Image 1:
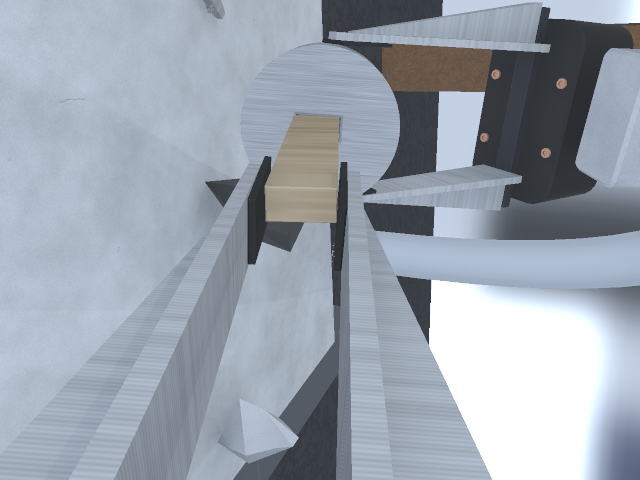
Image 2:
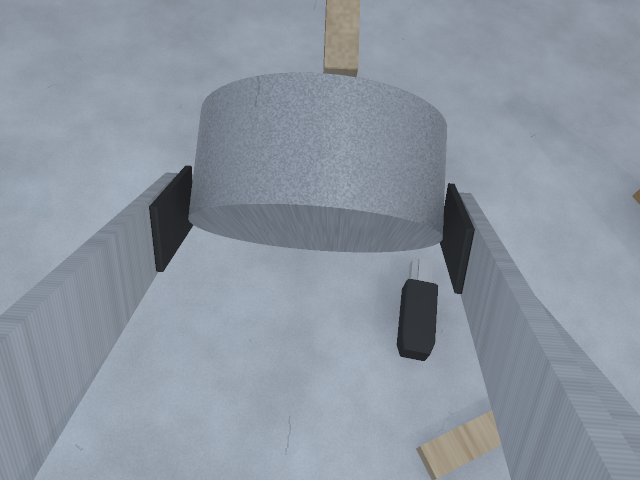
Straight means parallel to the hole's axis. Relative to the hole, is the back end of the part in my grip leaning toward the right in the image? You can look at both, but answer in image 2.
No
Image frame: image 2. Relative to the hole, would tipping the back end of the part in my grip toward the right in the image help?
Yes
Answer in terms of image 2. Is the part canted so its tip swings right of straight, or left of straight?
Right
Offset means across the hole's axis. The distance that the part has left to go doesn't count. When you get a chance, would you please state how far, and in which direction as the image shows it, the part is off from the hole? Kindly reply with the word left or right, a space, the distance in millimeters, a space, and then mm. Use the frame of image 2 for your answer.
right 2.5 mm
